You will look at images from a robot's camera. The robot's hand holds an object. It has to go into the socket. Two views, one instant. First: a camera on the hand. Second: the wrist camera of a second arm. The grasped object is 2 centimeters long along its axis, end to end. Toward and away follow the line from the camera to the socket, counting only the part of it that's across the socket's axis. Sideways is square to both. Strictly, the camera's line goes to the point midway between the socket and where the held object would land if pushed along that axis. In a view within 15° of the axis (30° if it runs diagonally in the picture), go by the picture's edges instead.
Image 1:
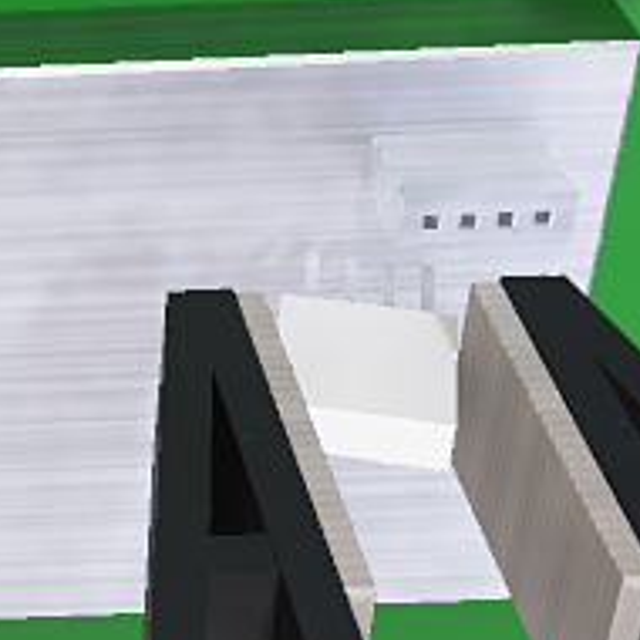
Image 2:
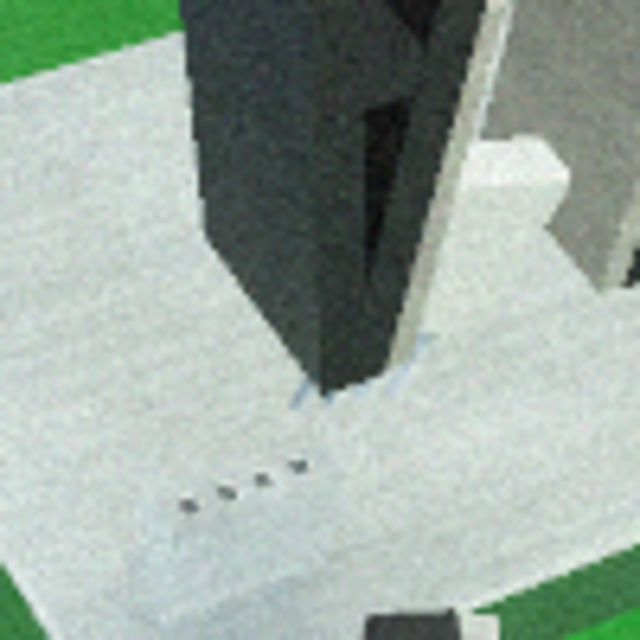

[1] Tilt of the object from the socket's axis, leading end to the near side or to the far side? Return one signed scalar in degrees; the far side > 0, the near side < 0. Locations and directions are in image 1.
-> 9.6

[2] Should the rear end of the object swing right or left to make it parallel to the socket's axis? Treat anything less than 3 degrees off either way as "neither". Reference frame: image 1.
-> right

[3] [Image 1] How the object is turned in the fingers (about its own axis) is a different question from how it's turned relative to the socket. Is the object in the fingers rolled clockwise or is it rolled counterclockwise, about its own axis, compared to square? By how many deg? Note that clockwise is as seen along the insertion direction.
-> clockwise, 0.2 degrees
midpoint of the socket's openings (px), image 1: [487, 221]
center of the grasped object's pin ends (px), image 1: [370, 264]
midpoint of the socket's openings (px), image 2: [245, 484]
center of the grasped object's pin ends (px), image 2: [344, 401]
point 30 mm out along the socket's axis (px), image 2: [324, 122]
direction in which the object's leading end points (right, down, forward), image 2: [-0.38, 0.68, 0.63]
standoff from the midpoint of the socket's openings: 0.001 m
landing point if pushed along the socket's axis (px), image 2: [340, 416]
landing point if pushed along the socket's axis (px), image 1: [365, 253]
